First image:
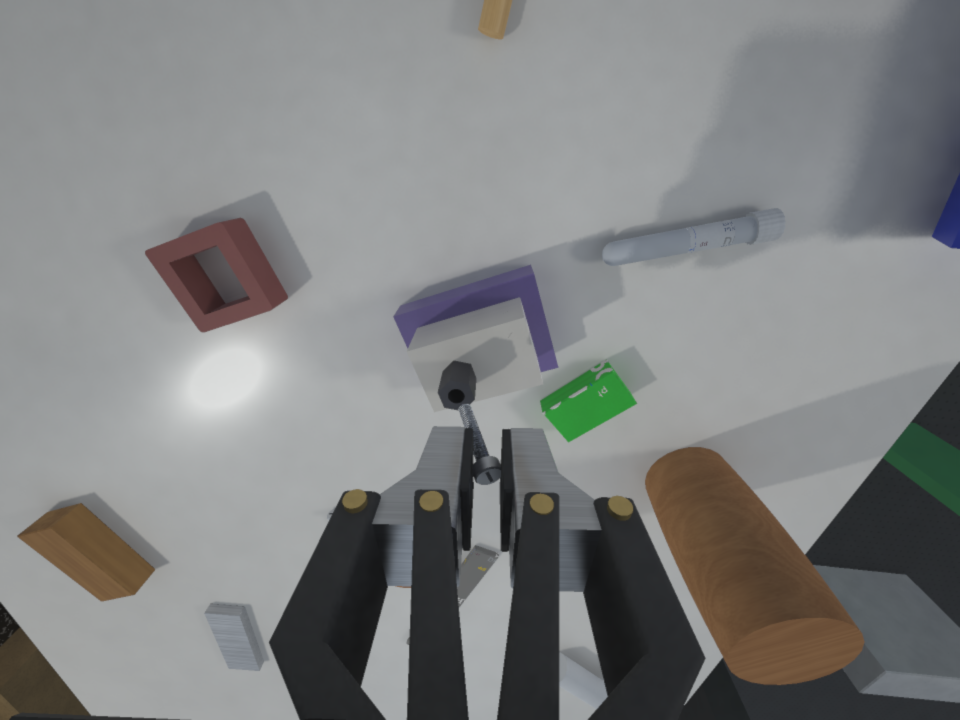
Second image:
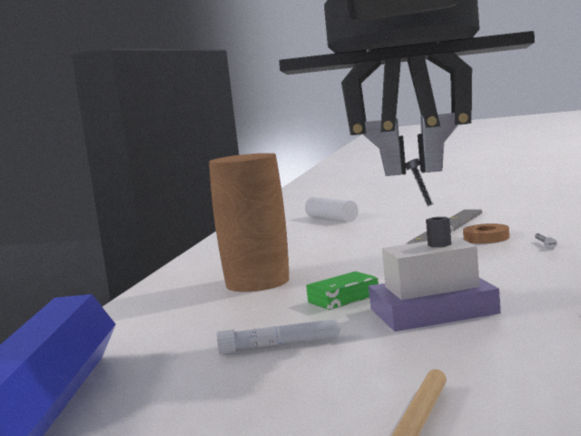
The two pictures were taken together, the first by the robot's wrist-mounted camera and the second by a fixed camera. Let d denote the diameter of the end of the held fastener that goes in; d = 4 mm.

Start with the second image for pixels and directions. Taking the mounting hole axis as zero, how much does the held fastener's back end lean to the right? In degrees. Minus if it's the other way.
-19

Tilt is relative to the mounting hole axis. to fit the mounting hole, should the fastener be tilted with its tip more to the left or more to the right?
left

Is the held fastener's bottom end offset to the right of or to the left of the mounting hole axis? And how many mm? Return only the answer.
Left, 3.1 mm

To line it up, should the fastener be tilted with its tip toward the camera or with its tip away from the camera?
Tilt it 12° with its tip away from the camera.

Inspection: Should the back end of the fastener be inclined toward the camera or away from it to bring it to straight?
The back end should be inclined 12° toward the camera.
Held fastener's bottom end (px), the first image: (464, 408)
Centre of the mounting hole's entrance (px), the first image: (456, 396)
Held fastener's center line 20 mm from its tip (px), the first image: (483, 461)
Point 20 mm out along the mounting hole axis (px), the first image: (450, 435)
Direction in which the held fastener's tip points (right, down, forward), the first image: [-0.28, -0.63, 0.72]
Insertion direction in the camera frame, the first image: [0.03, -0.47, 0.88]
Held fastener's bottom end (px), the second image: (430, 205)
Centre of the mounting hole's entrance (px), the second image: (437, 218)
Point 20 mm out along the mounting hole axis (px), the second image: (434, 180)
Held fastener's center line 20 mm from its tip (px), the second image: (414, 169)
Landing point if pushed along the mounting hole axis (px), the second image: (431, 219)
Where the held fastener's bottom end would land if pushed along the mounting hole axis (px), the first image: (466, 395)
